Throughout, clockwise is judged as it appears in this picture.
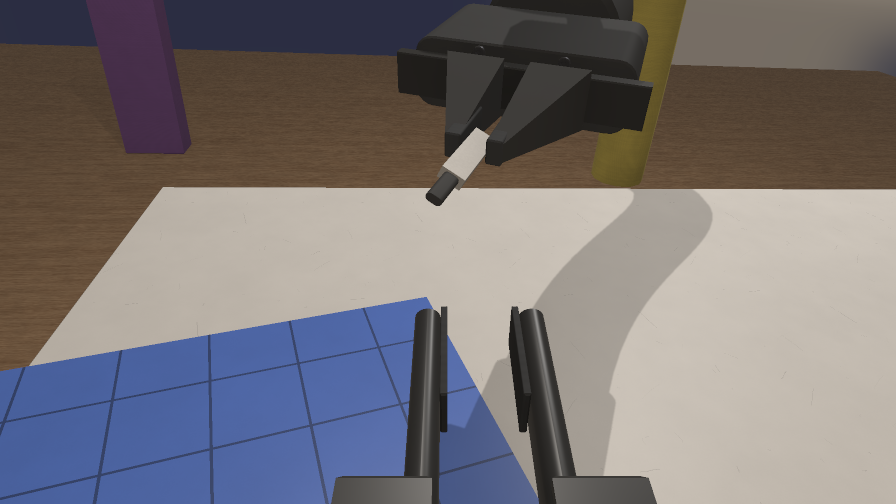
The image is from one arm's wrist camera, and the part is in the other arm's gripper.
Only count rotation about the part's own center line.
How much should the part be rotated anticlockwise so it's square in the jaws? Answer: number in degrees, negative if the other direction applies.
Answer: 25
